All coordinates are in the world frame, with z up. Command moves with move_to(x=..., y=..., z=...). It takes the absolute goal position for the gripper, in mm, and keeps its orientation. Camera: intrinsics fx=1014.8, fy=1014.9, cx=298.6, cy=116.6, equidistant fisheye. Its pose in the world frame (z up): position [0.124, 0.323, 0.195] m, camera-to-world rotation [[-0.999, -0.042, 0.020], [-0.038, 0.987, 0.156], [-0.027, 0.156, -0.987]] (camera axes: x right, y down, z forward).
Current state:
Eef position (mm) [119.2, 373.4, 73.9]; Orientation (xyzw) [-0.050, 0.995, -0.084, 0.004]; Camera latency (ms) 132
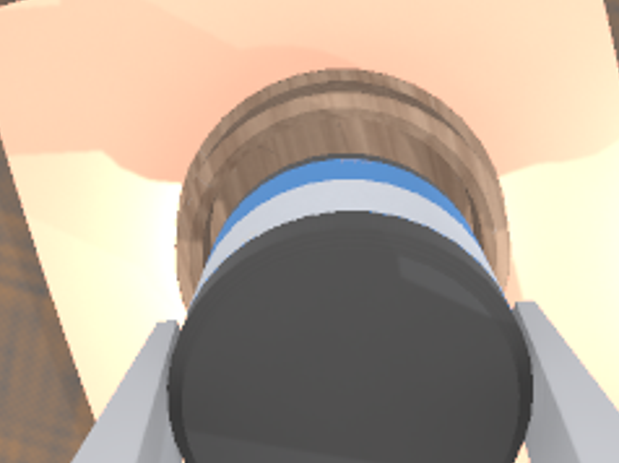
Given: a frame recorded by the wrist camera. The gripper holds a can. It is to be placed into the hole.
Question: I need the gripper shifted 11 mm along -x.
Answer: move_to(x=108.2, y=373.4, z=73.9)
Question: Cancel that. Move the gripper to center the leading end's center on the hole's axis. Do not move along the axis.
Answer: move_to(x=119.4, y=373.1, z=73.9)
